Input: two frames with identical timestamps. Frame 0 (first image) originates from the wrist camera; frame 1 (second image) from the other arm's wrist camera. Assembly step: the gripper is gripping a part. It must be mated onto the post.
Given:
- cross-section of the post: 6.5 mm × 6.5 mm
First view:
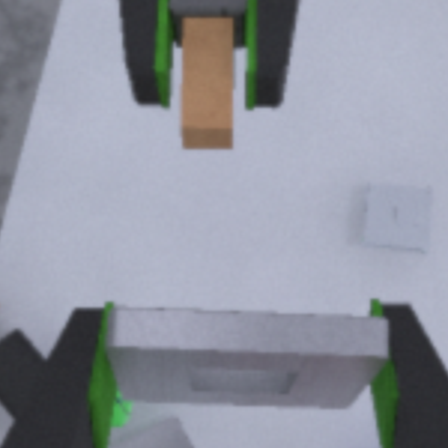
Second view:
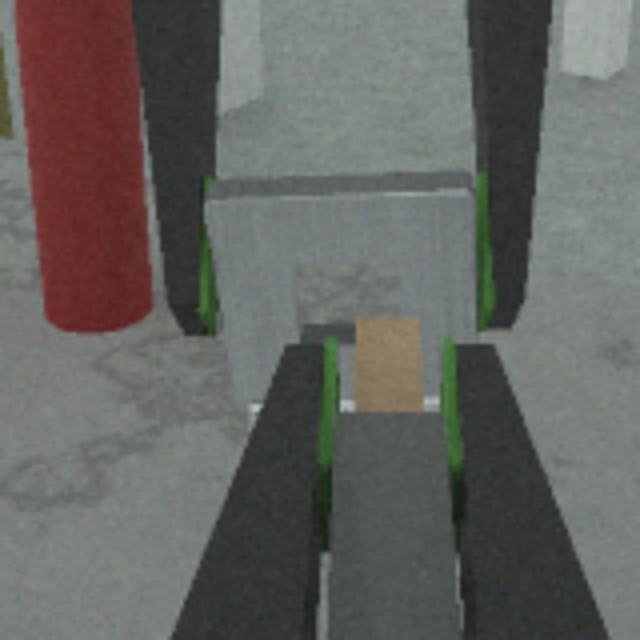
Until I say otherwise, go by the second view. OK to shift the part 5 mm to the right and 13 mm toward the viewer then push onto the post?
No. Twist the part 3 deg anticlockwise, as seen from its tail end. Then make that move, and guide it straight on.

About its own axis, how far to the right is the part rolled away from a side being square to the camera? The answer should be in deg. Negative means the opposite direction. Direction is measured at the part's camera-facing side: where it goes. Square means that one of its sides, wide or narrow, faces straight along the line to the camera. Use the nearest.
-7

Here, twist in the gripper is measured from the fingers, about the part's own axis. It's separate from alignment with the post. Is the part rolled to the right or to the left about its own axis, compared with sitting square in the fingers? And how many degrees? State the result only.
3 deg left
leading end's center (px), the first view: (243, 345)
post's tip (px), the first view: (207, 138)
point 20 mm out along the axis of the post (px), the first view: (203, 291)
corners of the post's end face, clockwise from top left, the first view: (180, 127), (232, 127), (233, 149), (183, 149)
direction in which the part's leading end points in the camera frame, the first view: [0.02, -0.92, 0.39]
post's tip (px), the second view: (387, 343)
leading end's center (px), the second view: (347, 304)
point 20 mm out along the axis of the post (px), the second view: (385, 236)
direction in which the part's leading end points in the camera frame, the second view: [-0.01, 0.57, -0.82]
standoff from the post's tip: 24 mm
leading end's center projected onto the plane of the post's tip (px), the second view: (344, 435)
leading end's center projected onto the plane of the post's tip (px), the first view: (244, 177)
